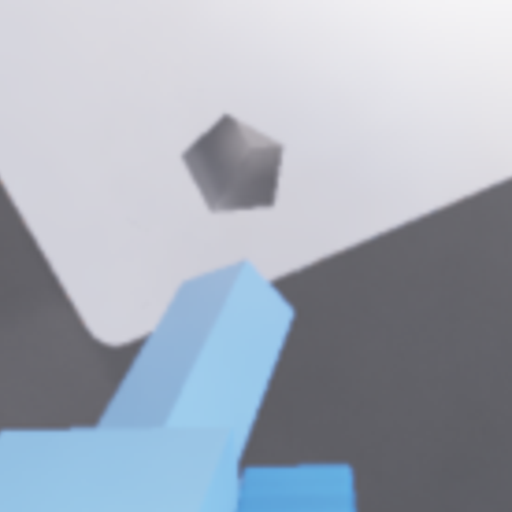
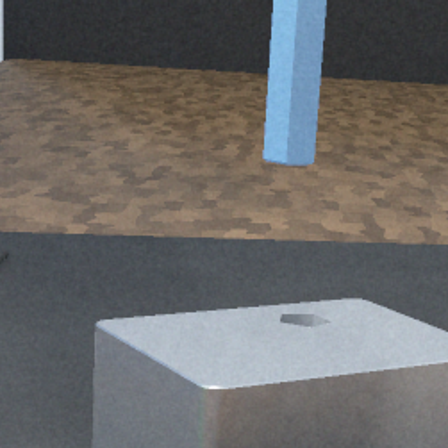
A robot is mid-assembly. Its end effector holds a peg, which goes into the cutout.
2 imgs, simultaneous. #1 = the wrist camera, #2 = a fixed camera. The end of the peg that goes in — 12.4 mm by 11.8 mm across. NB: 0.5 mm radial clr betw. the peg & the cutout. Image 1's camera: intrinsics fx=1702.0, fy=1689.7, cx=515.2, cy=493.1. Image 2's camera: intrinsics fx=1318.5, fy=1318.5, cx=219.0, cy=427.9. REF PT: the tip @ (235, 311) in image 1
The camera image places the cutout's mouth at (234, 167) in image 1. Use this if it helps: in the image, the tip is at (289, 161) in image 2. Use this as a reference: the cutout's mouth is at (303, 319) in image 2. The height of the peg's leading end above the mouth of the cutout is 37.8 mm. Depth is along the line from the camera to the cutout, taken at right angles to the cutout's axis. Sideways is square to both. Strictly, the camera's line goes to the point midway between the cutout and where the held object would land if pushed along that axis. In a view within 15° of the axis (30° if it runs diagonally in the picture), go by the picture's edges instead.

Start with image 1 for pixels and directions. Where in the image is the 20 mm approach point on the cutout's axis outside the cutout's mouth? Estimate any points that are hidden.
(208, 210)

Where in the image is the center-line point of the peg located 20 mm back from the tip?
(203, 378)

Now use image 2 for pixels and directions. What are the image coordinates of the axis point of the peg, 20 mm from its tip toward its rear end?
(295, 77)

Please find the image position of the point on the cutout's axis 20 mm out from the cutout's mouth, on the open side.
(310, 240)

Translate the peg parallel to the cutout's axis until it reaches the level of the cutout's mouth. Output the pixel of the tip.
(278, 312)

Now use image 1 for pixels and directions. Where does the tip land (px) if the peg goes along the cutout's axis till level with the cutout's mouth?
(280, 215)

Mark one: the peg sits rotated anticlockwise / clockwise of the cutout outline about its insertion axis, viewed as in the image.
clockwise

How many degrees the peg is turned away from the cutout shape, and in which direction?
22° clockwise

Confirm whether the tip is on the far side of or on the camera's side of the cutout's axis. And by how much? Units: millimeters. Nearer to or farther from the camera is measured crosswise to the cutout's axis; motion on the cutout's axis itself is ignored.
2.8 mm to the far side

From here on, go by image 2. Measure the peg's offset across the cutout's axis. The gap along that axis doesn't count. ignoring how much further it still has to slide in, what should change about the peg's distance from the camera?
make it closer

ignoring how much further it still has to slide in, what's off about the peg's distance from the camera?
it's too far
